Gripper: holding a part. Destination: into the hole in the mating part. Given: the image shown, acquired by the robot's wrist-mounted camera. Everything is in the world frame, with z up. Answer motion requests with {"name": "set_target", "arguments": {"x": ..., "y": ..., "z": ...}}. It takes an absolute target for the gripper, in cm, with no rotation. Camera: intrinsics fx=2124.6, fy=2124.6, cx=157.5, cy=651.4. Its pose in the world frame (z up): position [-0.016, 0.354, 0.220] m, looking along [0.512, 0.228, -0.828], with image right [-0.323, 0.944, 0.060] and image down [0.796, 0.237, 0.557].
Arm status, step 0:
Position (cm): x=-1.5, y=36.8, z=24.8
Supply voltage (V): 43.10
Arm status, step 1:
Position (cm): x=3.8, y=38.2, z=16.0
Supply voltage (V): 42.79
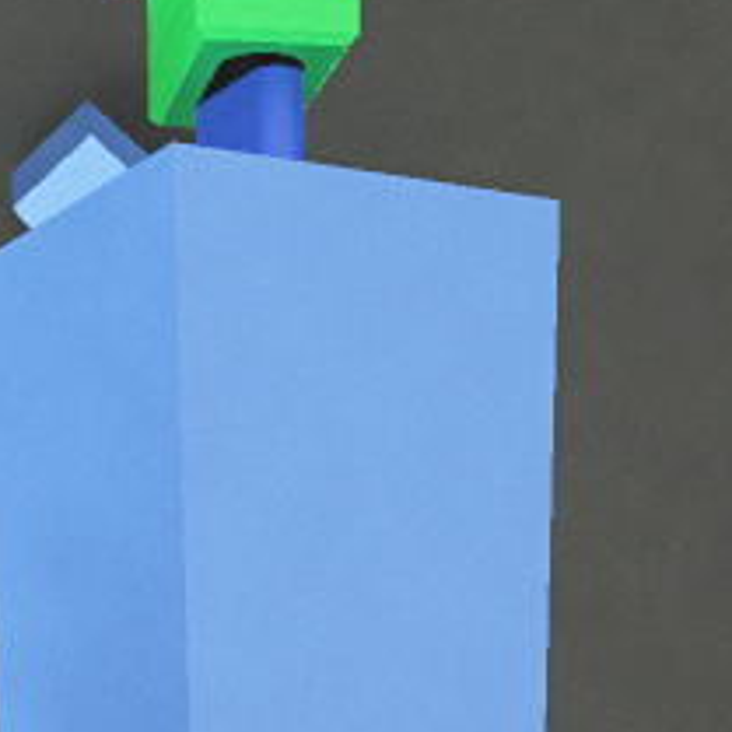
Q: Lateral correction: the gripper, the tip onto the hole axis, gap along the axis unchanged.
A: {"name": "set_target", "arguments": {"x": 3.8, "y": 38.2, "z": 16.0}}
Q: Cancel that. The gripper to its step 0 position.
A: {"name": "set_target", "arguments": {"x": -1.5, "y": 36.8, "z": 24.8}}
